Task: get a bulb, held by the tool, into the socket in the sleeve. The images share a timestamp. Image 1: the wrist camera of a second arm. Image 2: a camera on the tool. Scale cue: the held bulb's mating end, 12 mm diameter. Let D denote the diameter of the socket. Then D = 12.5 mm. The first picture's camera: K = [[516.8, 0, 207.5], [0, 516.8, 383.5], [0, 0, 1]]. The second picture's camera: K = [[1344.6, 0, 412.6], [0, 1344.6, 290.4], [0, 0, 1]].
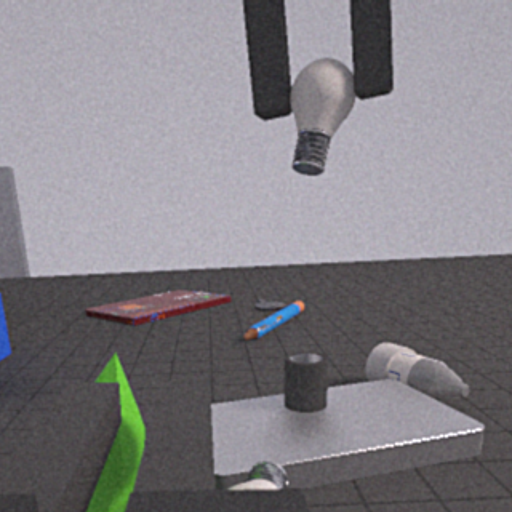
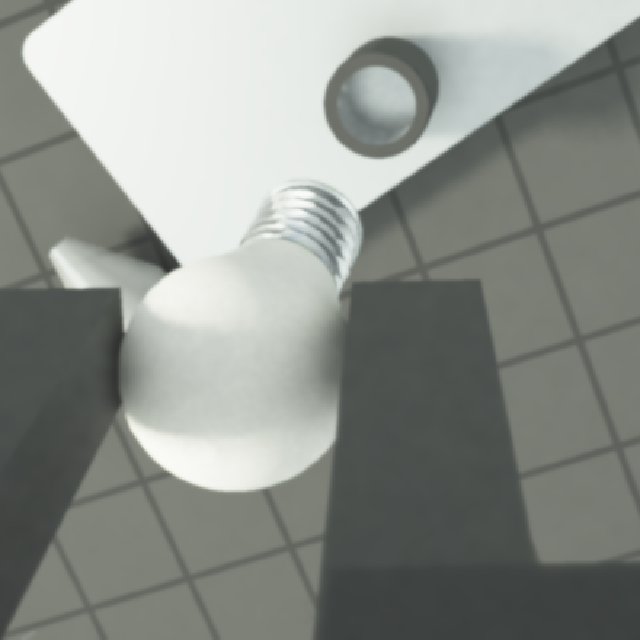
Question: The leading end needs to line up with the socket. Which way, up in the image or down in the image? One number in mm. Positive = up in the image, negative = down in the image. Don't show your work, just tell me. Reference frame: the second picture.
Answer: 1.1
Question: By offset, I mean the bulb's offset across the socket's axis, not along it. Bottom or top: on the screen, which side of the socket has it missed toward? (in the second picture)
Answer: bottom
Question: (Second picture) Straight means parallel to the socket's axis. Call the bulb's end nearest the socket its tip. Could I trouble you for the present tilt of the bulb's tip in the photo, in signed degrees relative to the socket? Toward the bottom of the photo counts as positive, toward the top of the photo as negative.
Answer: -19°
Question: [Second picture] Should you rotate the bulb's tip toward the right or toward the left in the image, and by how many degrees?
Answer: Toward the left, 8°
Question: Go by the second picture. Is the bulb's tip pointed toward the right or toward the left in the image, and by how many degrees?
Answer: Toward the right, 8°
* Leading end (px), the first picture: (307,170)
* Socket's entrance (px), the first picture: (306,358)
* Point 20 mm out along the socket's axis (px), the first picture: (307,308)
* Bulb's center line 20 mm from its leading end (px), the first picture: (319,112)
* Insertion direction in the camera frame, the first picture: [0.05, 0.94, 0.33]
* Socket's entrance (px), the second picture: (376,106)
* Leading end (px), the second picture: (312,222)
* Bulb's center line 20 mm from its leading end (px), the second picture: (257,333)
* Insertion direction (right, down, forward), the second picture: [0.09, -0.30, 0.95]
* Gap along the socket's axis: 69.1 mm
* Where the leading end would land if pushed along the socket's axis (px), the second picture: (381,113)
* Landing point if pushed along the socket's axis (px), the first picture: (304,357)
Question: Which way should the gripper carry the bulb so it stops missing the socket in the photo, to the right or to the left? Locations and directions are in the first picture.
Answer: It should carry it to the right.
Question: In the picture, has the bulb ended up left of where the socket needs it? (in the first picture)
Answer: Yes
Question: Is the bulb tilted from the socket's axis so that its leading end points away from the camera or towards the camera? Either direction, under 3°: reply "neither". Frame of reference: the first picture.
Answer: Towards
